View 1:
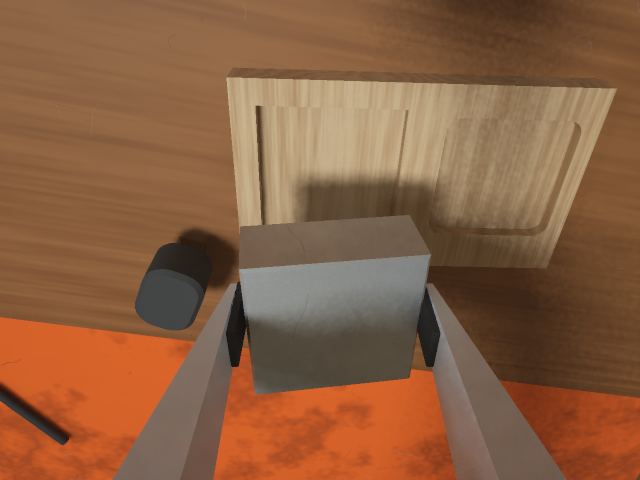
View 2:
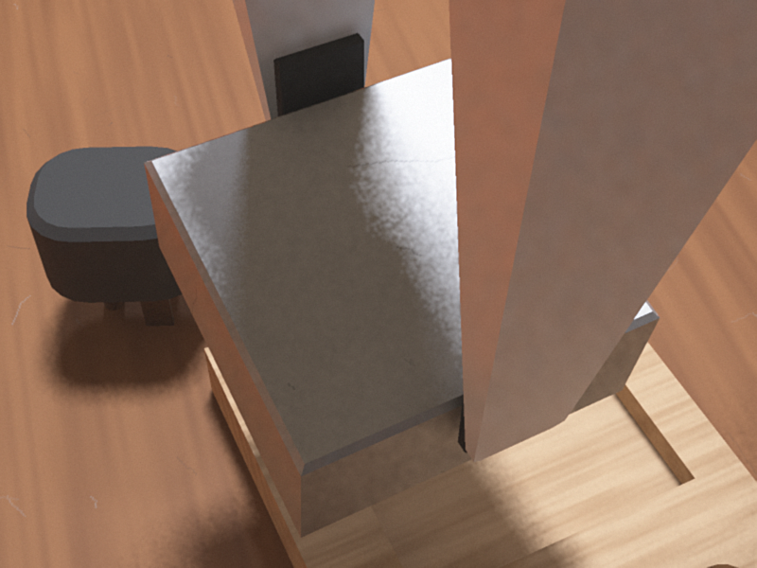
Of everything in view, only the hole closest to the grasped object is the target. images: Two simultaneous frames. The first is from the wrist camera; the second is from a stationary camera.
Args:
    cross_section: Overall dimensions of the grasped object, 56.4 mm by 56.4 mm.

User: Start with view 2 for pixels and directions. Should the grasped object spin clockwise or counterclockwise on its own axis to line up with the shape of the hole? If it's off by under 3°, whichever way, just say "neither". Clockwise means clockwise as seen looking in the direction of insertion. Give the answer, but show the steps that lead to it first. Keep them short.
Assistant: Across its leading end, its midline runs from (231, 382) to (525, 262)
Matched to the hole, that would run from (229, 378) to (527, 265)
So it's rolled about 2° counterclockwise
Answer: neither
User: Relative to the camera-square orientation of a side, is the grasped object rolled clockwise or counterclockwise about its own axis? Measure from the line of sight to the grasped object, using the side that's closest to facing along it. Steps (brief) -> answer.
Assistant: Across its leading end, its midline runs from (231, 382) to (525, 262)
Square to the camera, that would run from (220, 299) to (548, 340)
So it's rolled about 33° counterclockwise
Answer: Counterclockwise
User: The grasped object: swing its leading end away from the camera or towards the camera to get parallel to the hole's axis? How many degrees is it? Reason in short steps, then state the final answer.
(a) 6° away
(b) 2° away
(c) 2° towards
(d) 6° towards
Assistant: Leading end at (384, 319)
20 mm back along its center line: (392, 251)
If it were straight, that would be at (386, 238)
The difference has a component of 11.2 px towards the camera
At about 5.01 px/mm, that's 11.2 / 5.01 = 2.2 mm
Its tail end leans asin(2.2 / 20) = 6° that way, so its leading end points away from the camera
Answer: d
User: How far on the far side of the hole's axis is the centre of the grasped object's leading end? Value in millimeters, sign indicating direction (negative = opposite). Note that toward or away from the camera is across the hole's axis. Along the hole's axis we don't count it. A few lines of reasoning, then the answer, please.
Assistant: View 2: leading end at (384, 319), hole at (486, 416)
View 1: leading end at (325, 284), hole at (329, 177)
Let g be the gap along the axis, d the offset away from view 2's camera, and s the offset to the right in view 2
s ≈ -19.8 mm
In view 2 it looks 12.8 mm out along the axis: 0.55 g + 0.83 d + 0.07 s = 12.8
In view 1 it looks 38.7 mm out along the axis: 0.44 g - 0.53 d - 0.72 s = 38.7
Solving: g = 42.3 mm, d = -11.0 mm
Answer: -11.0
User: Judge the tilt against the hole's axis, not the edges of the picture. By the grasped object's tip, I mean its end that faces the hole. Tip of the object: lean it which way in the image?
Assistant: Right
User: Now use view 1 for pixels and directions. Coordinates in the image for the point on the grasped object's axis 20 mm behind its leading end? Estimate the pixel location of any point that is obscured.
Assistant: (333, 323)
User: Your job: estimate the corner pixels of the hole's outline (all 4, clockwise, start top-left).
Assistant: (255, 105), (408, 109), (390, 237), (262, 234)
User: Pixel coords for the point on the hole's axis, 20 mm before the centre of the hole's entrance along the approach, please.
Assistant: (330, 200)
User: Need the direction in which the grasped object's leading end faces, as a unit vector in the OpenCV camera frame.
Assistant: [-0.13, -0.56, 0.82]
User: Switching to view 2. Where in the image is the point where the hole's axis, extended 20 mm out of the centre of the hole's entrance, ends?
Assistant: (495, 356)
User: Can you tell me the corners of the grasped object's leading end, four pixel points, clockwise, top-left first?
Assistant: (167, 252), (448, 149), (612, 390), (303, 531)
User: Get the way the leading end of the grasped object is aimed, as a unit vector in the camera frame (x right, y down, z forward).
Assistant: [-0.06, 0.54, 0.84]
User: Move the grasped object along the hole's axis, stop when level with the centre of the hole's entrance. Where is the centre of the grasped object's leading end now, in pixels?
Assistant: (381, 453)
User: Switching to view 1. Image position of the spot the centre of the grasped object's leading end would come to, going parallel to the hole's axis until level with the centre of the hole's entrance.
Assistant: (324, 223)
